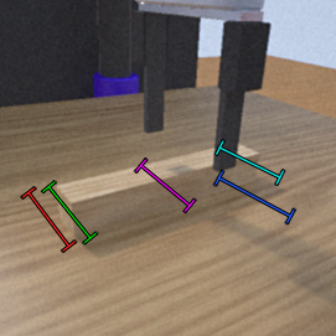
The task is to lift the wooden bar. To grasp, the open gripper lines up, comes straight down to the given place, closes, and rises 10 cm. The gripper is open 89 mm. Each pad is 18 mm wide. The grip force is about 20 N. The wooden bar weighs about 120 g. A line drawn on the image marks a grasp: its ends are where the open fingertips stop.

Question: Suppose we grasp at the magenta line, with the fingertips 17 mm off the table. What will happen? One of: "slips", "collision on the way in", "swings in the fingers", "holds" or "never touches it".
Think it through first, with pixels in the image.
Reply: Open fingertips: [140, 165] and [189, 205]
Way in: clear.
The fingers overlap it by 14 mm from their tips.
Width at the pads: 33 mm
Once gripped, the pads press on it head-on.
Weight: about 120 g
Center of mass: [169, 182], 7 mm horizontally from the middle of where it's gripped
The pads can hold that.
Answer: holds
